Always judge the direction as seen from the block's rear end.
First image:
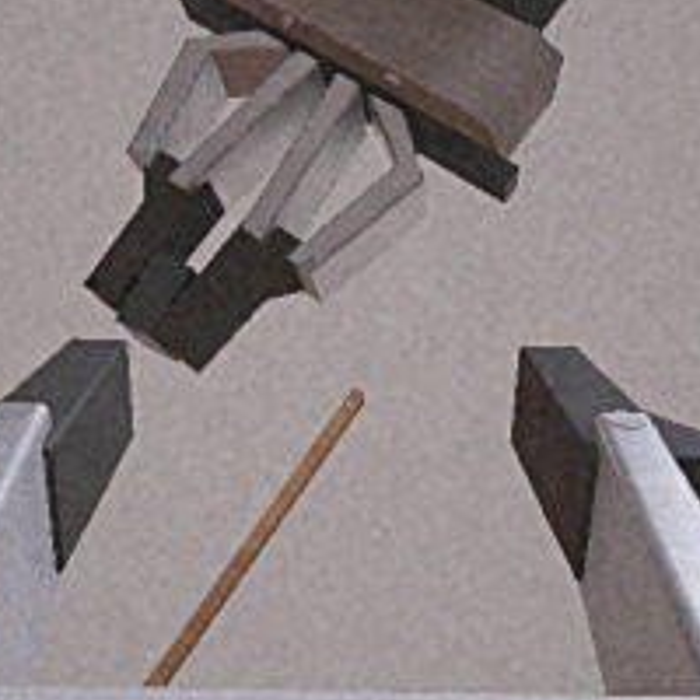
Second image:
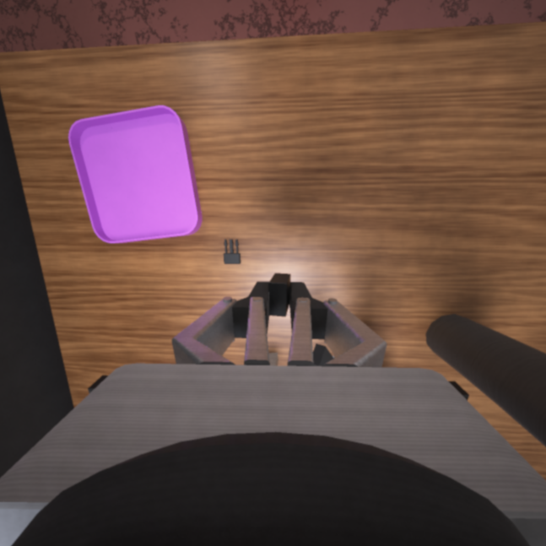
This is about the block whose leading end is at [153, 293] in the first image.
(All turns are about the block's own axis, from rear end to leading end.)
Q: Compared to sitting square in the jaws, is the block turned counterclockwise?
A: No
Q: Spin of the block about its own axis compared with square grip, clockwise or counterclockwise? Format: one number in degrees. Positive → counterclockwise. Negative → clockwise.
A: -9
